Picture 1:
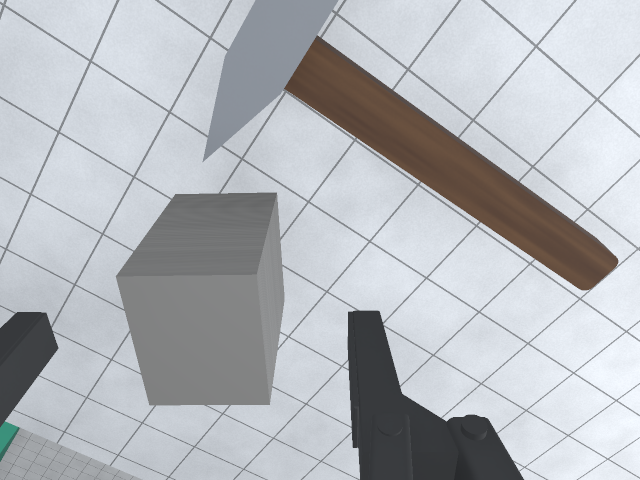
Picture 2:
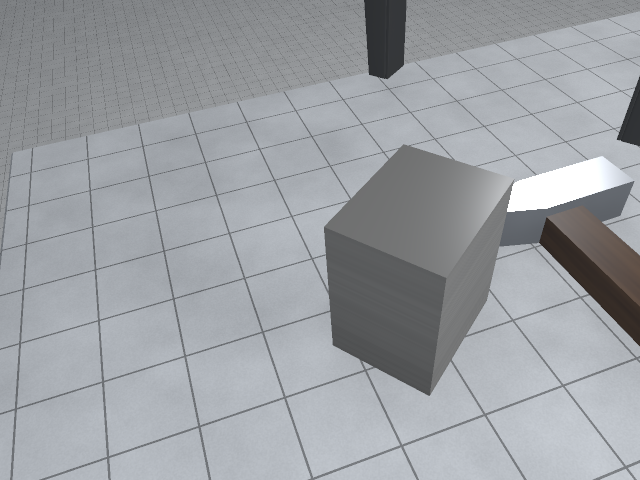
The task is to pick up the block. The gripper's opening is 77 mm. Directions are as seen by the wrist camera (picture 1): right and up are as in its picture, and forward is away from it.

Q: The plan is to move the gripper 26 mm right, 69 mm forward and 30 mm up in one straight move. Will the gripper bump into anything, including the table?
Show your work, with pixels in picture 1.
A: Path of the gripper's tip: (199, 329) to (306, 224)
Height above the table: 95 mm to 20 mm
After 31 mm, a finger hits the block at (129, 275).
Answer: Yes.

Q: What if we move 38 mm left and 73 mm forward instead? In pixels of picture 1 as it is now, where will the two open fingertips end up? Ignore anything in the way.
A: (57, 297) and (243, 296)

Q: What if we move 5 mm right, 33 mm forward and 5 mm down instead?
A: (122, 328) and (357, 327)

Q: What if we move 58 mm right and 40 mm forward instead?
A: (285, 308) and (510, 307)

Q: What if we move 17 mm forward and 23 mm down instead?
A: (85, 398) and (344, 398)
